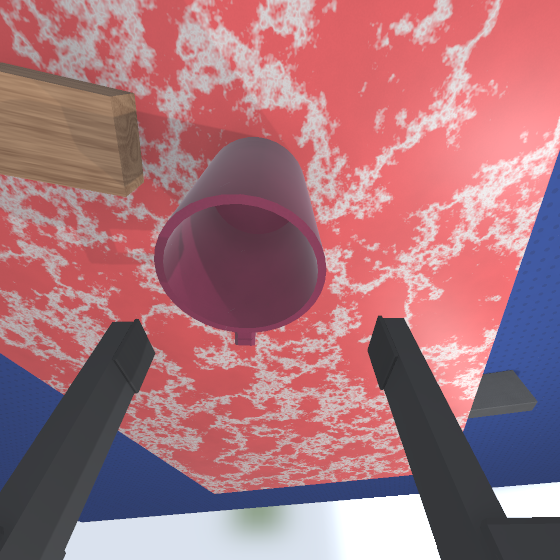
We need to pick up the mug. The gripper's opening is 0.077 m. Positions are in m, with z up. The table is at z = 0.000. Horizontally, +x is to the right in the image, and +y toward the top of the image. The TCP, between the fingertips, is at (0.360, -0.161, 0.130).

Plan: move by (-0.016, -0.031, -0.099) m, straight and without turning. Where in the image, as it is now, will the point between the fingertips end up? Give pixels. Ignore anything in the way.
(245, 255)

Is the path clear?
No.

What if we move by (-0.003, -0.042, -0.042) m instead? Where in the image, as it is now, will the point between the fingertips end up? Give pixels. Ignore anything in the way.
(261, 326)

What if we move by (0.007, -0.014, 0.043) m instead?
(283, 507)

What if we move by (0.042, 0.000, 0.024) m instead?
(409, 401)

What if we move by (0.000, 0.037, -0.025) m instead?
(258, 201)

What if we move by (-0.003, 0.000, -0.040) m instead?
(257, 267)

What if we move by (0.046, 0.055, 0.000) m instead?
(459, 167)

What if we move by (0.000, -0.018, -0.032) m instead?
(265, 307)

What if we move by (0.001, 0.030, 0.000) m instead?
(258, 263)
